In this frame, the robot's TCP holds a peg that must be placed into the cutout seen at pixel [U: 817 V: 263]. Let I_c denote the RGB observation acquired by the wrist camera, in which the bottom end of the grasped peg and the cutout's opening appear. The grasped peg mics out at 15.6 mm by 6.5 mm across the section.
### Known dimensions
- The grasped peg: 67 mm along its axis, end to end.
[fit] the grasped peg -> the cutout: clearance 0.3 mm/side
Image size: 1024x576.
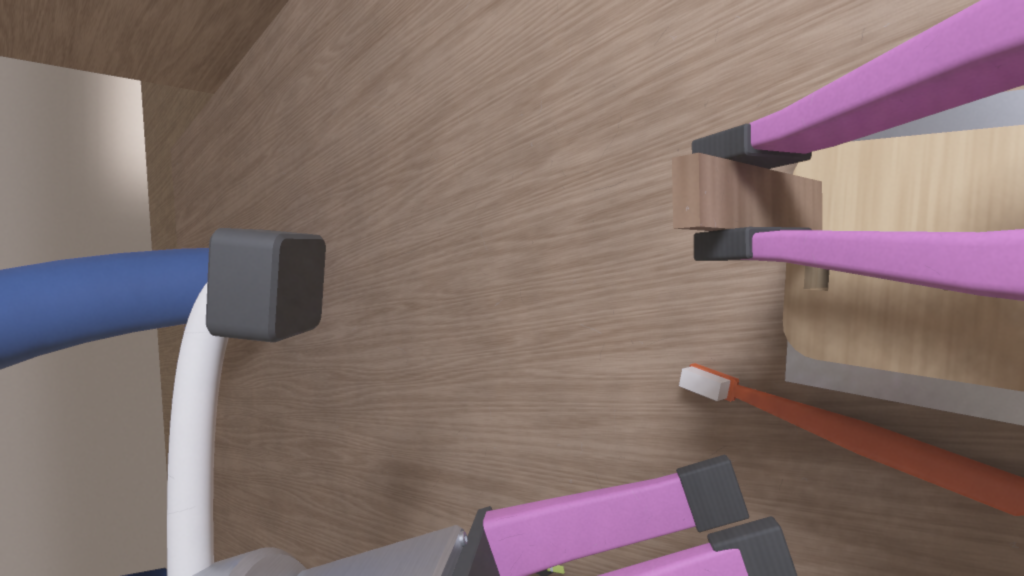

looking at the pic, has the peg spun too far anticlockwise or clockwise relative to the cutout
anticlockwise

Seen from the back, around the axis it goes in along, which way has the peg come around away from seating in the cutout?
Counterclockwise

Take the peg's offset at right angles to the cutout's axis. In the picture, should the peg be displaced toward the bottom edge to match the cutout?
Yes

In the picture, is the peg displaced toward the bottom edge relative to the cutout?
No
